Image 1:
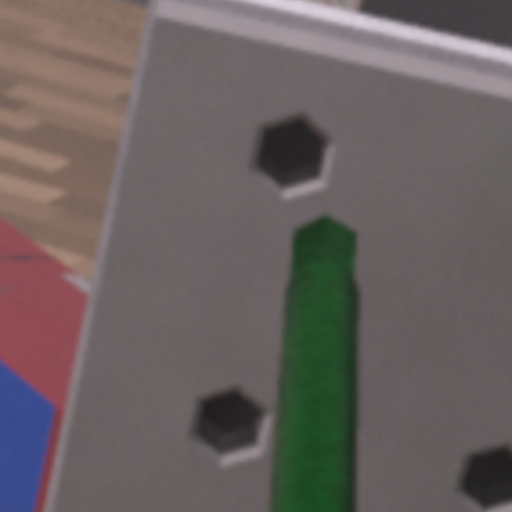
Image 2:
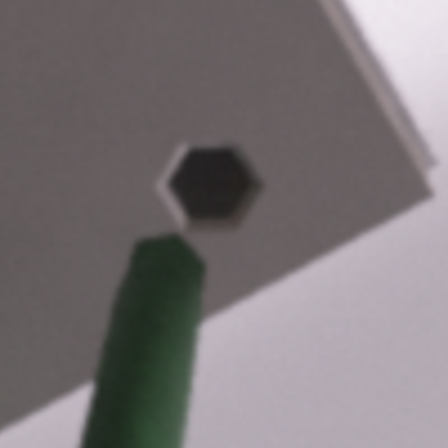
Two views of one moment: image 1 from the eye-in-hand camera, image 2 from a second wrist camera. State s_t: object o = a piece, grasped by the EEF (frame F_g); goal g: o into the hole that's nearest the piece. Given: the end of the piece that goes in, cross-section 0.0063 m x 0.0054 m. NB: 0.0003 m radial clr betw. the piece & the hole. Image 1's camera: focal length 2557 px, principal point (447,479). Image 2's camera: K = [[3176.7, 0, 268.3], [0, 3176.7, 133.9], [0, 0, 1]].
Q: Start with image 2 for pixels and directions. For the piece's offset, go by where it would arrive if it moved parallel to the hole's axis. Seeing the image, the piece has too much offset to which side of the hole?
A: The left
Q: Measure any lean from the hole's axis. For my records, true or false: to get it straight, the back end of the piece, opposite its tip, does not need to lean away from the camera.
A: False
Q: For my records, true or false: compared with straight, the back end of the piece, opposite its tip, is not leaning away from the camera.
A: True
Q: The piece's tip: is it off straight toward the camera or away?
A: Away, by 9°.
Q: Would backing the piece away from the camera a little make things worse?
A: No
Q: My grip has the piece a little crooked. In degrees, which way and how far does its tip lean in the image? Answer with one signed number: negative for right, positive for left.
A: -4°
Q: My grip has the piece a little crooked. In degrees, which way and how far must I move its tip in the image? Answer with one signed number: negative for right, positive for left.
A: 4°
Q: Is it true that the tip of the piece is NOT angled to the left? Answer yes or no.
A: yes
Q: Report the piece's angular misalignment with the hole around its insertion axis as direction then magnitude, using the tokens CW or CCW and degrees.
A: CCW 12
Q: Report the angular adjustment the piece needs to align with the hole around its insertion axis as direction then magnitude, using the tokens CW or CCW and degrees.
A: CW 12
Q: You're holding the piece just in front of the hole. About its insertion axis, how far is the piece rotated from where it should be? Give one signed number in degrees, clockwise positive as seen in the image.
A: -12°
